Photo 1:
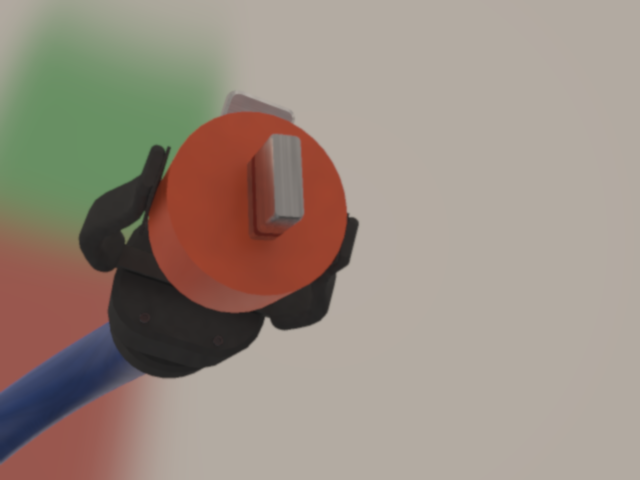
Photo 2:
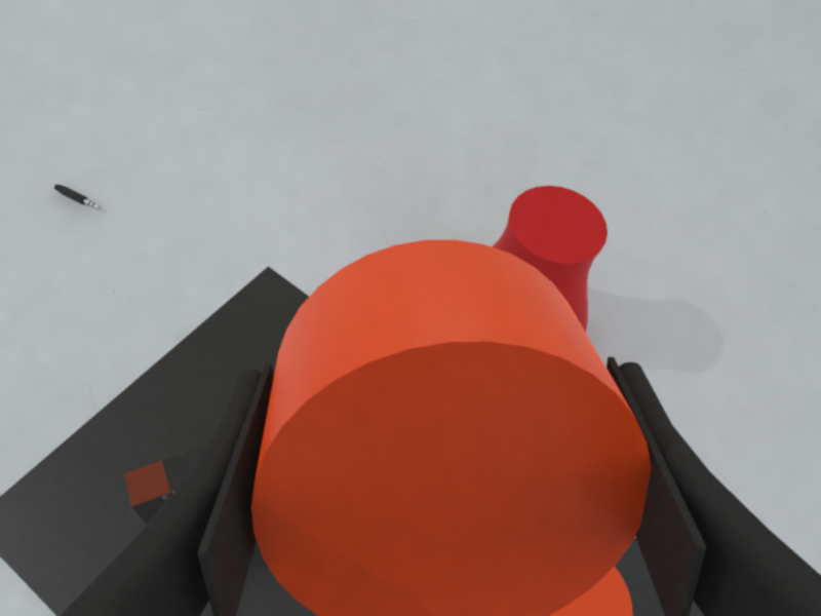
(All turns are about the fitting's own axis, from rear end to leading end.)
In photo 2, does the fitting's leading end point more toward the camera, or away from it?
away

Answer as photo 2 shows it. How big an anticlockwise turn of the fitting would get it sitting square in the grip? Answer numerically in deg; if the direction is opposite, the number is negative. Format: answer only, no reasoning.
18
